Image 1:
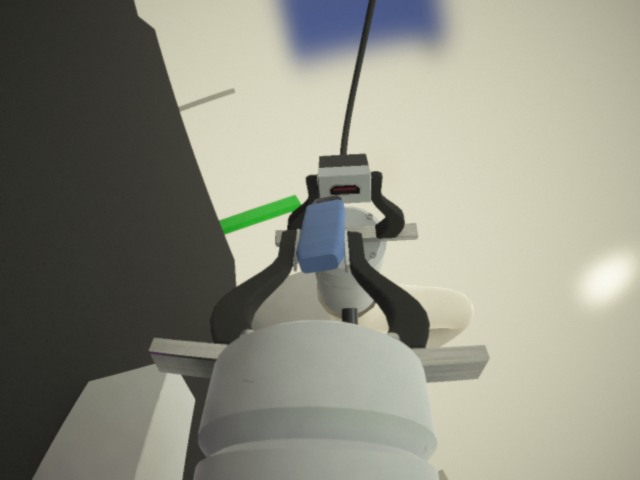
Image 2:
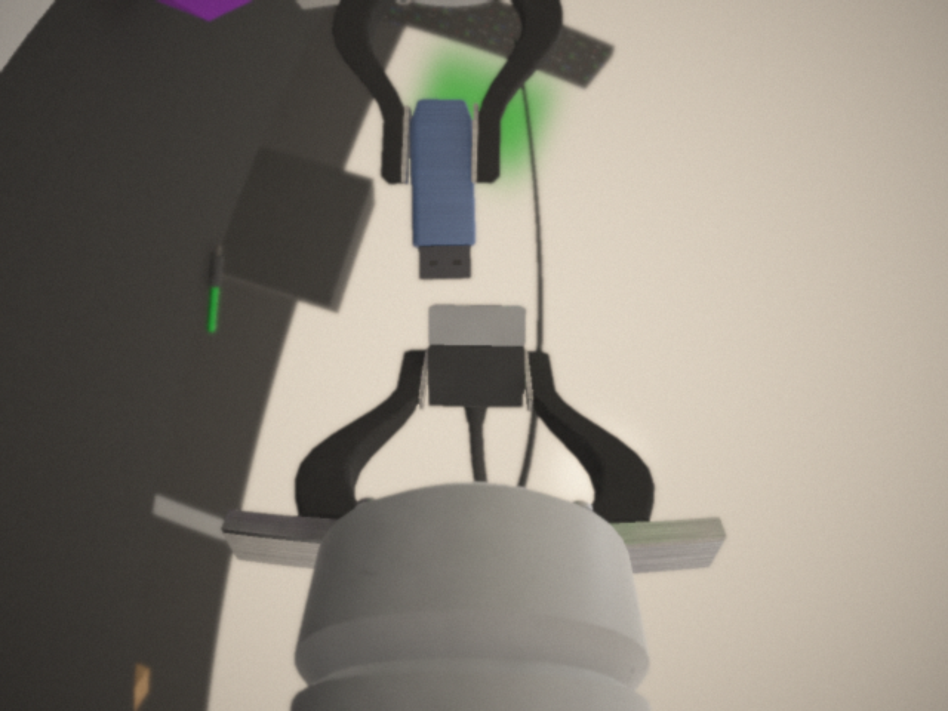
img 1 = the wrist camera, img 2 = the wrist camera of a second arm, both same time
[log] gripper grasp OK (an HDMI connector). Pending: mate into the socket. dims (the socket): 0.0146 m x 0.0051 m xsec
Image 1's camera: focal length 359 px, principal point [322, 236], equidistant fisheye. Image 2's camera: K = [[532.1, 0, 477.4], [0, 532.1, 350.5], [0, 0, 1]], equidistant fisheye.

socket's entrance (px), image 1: [345, 189]

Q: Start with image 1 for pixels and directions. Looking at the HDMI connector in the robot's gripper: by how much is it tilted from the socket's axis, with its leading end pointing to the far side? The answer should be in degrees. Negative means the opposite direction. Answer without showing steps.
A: 4

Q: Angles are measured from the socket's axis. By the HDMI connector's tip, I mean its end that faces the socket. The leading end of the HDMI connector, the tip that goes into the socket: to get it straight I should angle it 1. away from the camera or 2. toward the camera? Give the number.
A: 2
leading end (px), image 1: [327, 201]
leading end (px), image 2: [444, 279]
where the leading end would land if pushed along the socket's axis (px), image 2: [444, 305]
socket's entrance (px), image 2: [477, 305]
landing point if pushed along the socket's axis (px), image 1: [327, 194]
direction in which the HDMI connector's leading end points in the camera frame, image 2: [0.03, 1.00, 0.06]
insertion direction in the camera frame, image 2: [-0.02, 0.99, 0.13]
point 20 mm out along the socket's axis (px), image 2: [478, 232]
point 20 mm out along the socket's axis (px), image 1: [346, 211]

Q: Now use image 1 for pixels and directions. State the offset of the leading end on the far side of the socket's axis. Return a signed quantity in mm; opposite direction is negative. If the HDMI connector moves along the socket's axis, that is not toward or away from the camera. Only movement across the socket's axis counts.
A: 2.1

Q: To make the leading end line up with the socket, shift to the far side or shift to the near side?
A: near side

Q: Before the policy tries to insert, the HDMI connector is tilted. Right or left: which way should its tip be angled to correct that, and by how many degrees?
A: Left, 3 degrees

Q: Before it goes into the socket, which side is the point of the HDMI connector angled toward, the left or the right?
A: It's angled toward the right.
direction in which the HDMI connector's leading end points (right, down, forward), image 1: [0.07, -0.52, 0.85]
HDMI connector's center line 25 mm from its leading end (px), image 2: [442, 188]

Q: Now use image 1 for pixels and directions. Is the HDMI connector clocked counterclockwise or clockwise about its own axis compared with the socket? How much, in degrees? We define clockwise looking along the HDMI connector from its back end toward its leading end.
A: counterclockwise, 10°

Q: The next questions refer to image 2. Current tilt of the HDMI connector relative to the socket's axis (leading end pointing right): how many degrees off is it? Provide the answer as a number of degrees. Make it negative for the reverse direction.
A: 3

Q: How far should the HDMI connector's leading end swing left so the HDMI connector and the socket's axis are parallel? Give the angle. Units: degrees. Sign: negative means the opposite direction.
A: 3

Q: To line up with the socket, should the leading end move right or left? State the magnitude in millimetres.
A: right, 8.8 mm

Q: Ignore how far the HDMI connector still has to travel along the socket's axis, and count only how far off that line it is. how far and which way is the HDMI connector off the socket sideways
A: 8.8 mm left
